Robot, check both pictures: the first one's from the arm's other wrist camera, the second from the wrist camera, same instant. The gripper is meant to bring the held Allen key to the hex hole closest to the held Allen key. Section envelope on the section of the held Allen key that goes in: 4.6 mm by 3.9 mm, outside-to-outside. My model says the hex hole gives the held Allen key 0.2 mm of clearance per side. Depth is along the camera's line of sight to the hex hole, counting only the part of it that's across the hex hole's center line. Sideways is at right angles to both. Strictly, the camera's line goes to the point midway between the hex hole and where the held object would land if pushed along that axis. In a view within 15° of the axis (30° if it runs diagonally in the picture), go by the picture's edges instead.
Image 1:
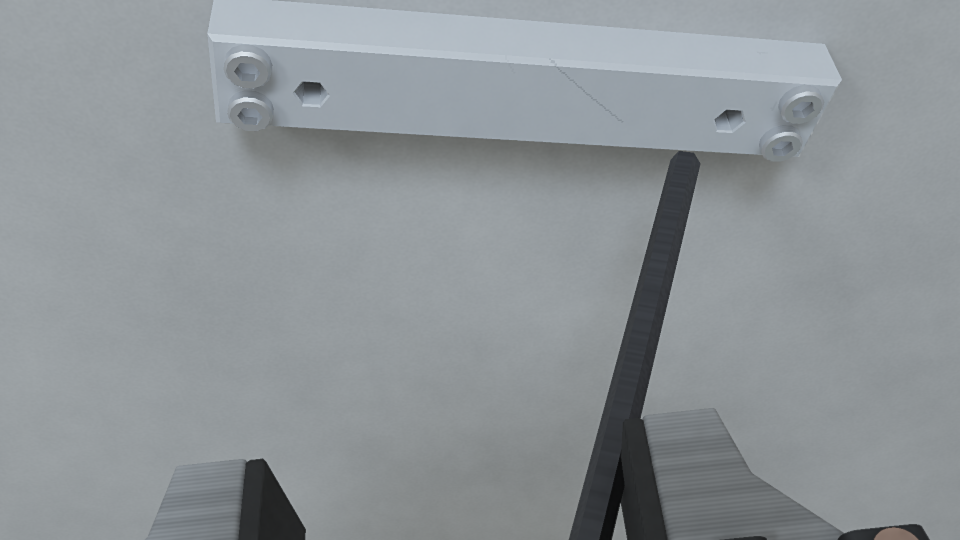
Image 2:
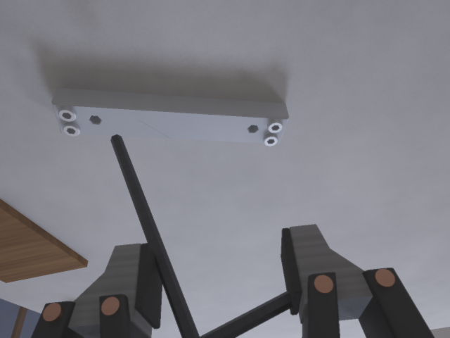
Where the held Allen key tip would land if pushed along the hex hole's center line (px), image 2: (118, 121)
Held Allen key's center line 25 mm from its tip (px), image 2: (133, 184)
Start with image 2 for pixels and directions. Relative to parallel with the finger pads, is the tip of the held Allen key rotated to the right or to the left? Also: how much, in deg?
21° left
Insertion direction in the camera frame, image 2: [-0.07, -0.77, 0.63]
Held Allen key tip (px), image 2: (115, 137)
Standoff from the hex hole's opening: 9.6 mm
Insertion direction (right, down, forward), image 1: [-0.07, -0.77, 0.63]
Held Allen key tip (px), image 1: (685, 160)
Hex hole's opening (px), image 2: (95, 120)
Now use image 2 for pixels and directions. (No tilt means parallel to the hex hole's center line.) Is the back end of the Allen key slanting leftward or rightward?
It slants rightward.
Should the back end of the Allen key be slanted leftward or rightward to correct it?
It should be slanted leftward.
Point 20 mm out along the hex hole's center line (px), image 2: (85, 156)
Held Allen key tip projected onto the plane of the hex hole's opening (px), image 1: (673, 118)
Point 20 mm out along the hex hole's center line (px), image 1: (761, 213)
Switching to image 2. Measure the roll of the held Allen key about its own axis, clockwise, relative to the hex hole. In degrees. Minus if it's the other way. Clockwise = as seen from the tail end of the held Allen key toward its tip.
-14
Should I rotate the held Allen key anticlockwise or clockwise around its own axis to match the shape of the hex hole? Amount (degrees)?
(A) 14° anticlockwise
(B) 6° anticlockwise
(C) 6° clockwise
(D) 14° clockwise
D
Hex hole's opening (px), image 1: (729, 121)
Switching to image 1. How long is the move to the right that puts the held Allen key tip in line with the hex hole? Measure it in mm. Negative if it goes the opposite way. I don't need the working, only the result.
8.1
